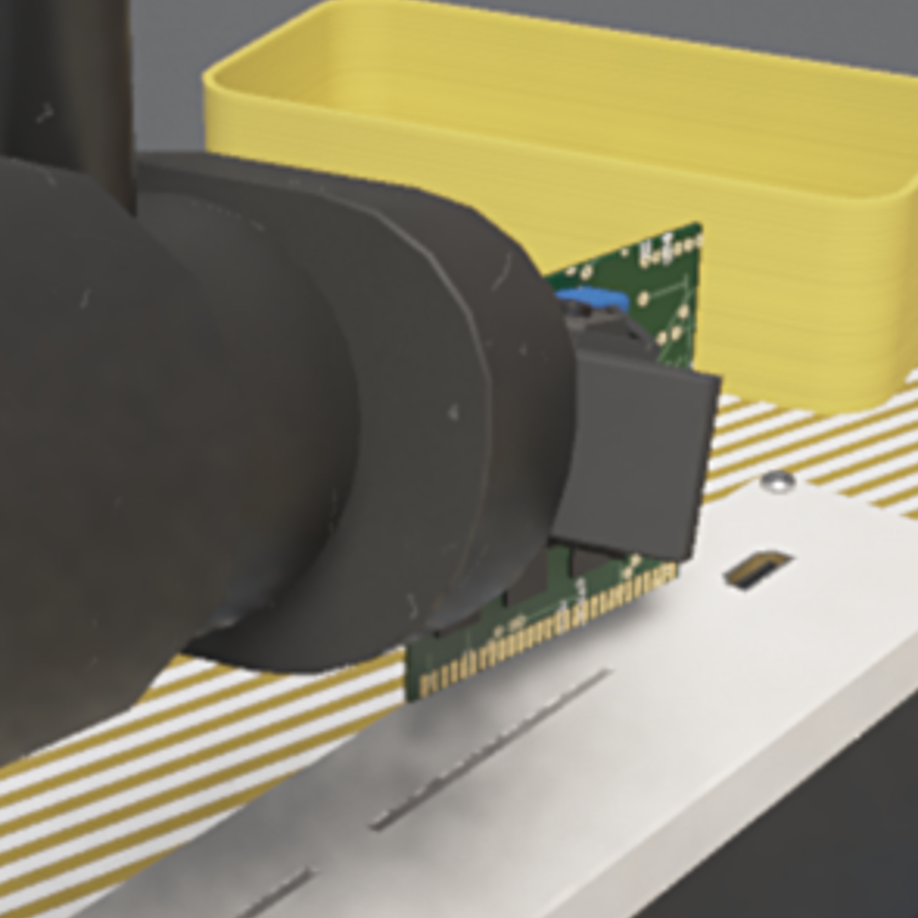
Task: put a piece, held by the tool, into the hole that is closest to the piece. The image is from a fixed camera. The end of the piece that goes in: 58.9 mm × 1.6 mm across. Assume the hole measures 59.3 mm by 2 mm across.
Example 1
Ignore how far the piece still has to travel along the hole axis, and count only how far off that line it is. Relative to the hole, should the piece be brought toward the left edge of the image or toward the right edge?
It should be brought toward the left edge.

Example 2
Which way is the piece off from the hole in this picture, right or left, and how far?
Right, 7 mm

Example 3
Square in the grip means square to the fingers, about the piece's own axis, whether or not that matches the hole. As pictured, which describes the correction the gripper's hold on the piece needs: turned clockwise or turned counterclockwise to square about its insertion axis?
It needs to be turned counterclockwise.

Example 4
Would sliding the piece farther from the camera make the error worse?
Yes

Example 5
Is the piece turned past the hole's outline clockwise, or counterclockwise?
clockwise
